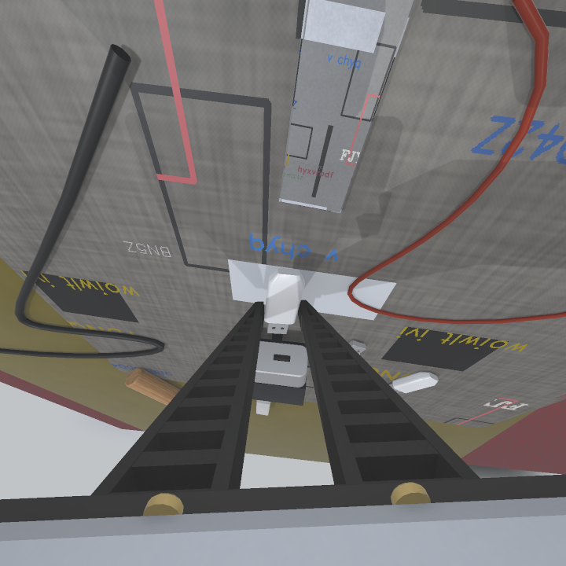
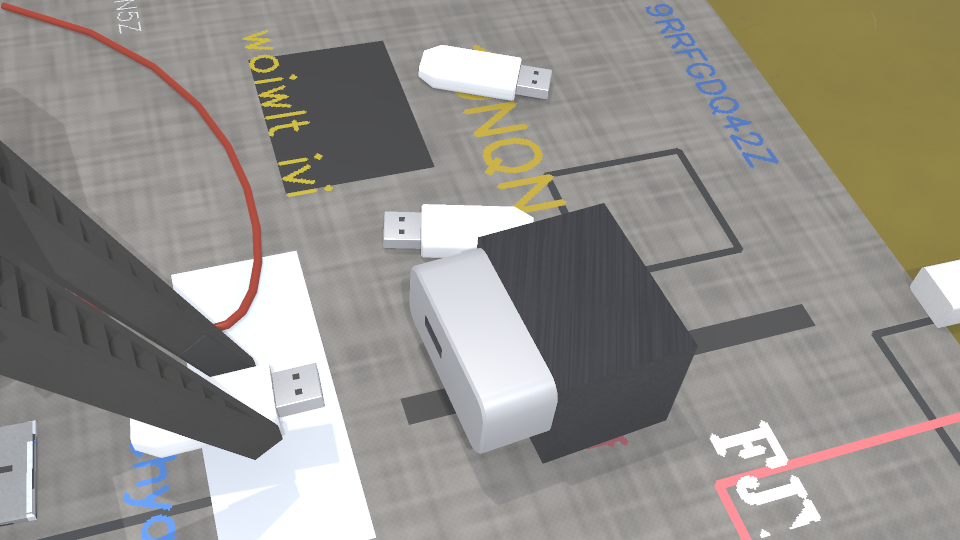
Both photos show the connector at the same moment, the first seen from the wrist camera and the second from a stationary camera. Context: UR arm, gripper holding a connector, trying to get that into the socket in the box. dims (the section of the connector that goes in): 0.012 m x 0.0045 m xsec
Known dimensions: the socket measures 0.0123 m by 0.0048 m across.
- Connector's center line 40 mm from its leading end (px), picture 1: (286,284)
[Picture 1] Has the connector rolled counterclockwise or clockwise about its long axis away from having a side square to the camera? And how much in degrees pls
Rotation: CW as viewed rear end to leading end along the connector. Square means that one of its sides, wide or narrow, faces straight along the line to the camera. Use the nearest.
Counterclockwise, 11 degrees
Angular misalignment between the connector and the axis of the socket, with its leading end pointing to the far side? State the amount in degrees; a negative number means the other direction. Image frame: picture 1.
-5
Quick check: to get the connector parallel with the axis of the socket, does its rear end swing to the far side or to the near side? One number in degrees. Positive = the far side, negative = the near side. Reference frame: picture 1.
-5
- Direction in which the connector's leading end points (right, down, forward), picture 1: [-0.14, 0.74, 0.66]
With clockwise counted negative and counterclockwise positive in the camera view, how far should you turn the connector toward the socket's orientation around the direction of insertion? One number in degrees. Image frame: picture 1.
-9°
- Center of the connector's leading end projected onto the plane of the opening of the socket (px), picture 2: (436,348)
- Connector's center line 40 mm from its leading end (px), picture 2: (166,421)
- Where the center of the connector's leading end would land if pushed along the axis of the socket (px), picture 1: (278,355)
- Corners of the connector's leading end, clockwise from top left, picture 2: (315,362), (318,373), (325,407), (322,396)
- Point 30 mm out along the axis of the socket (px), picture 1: (281,336)
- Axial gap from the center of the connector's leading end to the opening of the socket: 3.27 cm
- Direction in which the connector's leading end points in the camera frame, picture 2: [0.97, -0.22, 0.14]
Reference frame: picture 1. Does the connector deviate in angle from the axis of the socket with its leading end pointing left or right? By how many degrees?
Left, 9 degrees
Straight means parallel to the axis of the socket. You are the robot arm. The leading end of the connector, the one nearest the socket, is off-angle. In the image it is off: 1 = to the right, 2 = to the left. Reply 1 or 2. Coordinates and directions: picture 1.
2
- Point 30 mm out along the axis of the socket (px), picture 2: (326,368)
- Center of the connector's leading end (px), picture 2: (320,384)
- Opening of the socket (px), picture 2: (433,336)
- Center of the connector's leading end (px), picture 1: (276,330)
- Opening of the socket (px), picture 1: (281,357)
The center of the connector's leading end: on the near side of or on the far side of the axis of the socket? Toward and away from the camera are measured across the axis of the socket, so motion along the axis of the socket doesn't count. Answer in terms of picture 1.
Far side
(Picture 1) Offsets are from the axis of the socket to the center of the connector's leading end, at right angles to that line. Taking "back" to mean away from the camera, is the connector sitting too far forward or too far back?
too far back
